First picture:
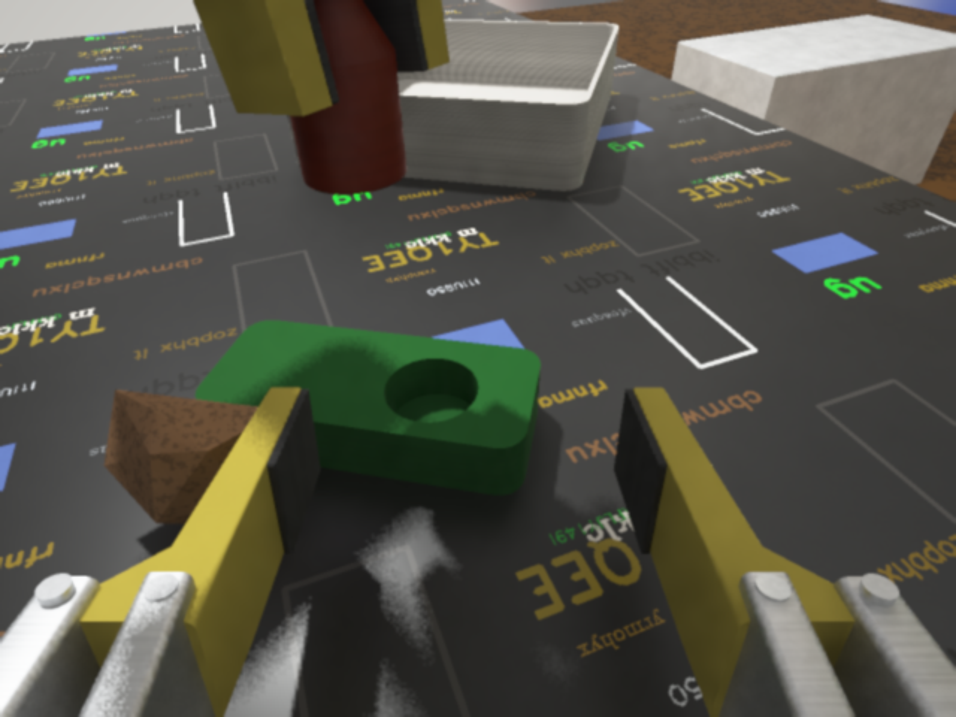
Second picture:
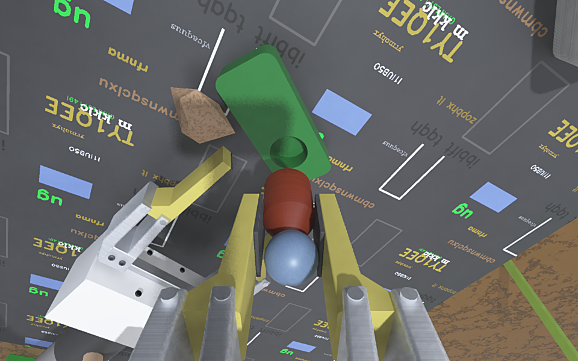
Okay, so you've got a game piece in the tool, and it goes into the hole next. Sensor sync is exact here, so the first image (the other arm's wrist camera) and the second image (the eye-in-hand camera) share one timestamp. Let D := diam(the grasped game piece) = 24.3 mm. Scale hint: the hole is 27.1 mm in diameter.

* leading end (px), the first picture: (355, 175)
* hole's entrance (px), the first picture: (431, 388)
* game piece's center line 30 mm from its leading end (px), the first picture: (333, 32)
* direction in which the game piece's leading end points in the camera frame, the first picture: [0.04, 0.79, 0.62]
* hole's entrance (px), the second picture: (288, 152)
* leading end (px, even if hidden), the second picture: (287, 186)
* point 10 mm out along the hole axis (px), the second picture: (288, 160)
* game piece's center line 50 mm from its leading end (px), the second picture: (291, 264)
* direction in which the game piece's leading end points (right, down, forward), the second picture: [-0.04, -0.59, 0.81]
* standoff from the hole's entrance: 59.7 mm
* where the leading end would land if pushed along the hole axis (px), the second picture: (286, 131)
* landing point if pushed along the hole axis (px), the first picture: (386, 366)
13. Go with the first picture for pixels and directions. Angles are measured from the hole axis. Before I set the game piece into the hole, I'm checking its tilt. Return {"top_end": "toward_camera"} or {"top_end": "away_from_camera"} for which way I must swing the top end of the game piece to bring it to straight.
{"top_end": "toward_camera"}
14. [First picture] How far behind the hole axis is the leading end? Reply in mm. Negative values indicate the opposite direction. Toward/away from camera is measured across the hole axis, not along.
+12.1
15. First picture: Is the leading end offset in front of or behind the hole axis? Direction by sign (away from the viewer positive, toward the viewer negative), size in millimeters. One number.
+12.1
